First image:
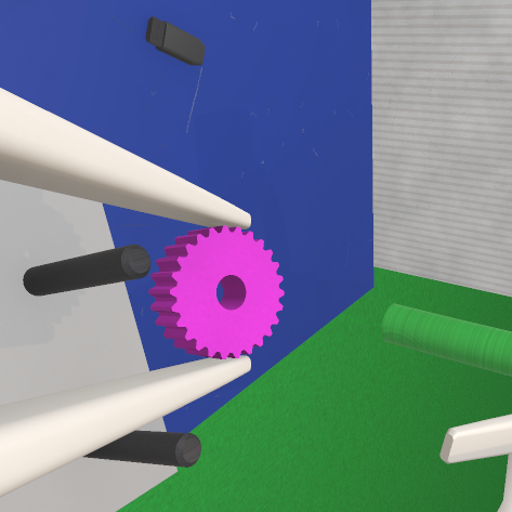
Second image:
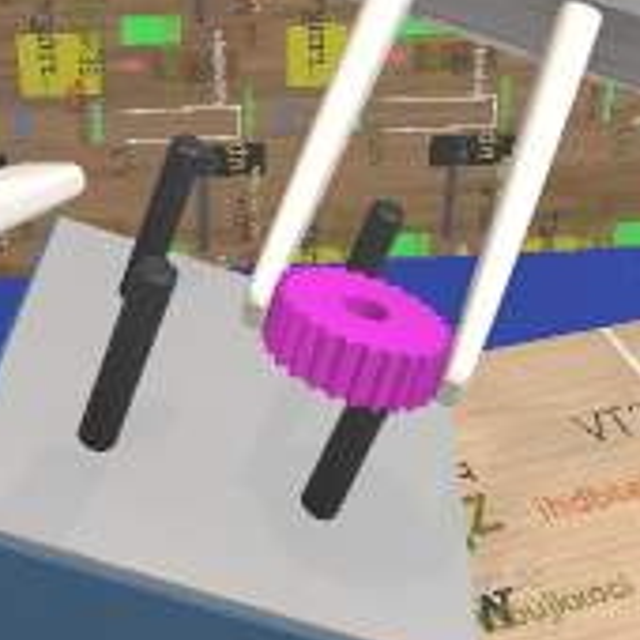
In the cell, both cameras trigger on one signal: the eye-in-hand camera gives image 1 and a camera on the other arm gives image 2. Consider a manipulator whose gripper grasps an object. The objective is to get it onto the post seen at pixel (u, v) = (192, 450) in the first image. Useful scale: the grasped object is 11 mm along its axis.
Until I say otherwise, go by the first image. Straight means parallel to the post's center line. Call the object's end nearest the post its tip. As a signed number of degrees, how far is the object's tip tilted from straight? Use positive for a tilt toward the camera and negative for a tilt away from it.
-11.2°
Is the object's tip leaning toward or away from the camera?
It's leaning away from the camera.
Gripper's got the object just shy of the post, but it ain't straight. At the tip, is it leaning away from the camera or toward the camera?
Away
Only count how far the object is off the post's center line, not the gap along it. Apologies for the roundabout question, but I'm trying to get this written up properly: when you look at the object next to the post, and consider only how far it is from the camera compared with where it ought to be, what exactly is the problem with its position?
It's too far from the camera
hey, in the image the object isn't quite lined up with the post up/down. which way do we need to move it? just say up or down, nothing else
down
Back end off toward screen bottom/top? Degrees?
Toward screen bottom, 6.3°
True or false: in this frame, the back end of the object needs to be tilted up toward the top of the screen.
True
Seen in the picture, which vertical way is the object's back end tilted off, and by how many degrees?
Down, 6.3°
